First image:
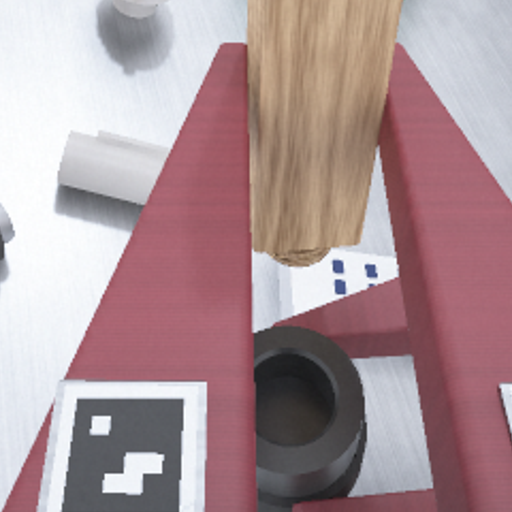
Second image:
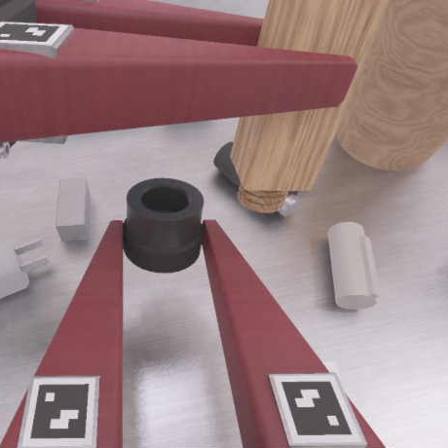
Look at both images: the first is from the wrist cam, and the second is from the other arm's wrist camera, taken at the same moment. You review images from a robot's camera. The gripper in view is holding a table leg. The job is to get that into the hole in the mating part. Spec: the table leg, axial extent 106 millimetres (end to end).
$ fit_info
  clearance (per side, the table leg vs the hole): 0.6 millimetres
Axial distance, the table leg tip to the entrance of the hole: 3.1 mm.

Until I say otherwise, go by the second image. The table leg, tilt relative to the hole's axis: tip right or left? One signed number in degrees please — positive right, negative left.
-2.0
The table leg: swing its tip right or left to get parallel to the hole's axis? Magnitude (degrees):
2.0 deg right
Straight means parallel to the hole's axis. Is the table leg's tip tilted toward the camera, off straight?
No.
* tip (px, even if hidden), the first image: (295, 237)
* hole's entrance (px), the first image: (288, 395)
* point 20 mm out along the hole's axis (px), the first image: (289, 346)
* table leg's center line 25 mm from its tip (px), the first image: (303, 161)
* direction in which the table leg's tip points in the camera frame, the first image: [0.01, 0.71, 0.70]
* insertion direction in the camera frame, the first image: [0.05, 0.69, 0.72]
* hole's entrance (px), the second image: (164, 197)
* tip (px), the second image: (259, 199)
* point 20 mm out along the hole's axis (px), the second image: (168, 147)
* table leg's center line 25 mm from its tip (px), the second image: (281, 132)
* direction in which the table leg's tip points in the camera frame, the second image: [-0.02, 0.74, 0.67]
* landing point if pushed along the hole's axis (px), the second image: (257, 207)
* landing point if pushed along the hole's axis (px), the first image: (295, 245)
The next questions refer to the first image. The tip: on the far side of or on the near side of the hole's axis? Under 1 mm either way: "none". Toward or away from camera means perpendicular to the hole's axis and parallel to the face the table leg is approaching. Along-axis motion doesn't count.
far side
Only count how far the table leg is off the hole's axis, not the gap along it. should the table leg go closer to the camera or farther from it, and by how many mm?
closer to the camera, 32.7 mm
